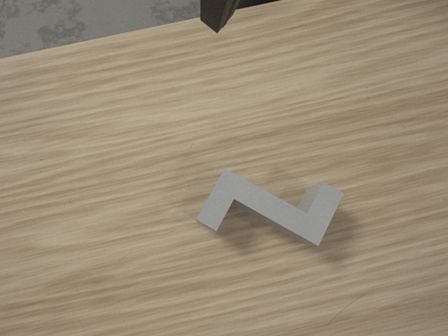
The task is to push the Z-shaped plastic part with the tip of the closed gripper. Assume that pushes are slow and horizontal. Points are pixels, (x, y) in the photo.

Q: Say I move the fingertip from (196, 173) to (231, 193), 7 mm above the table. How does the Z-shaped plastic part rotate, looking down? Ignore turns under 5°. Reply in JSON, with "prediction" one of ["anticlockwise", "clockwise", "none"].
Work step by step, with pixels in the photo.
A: In the photo, it goes mostly right.
The center of mass is at (265, 207).
The push's line passes through the center of mass.
Pushing right, through the center of mass, slides it with almost no turn.
Answer: {"prediction": "none"}
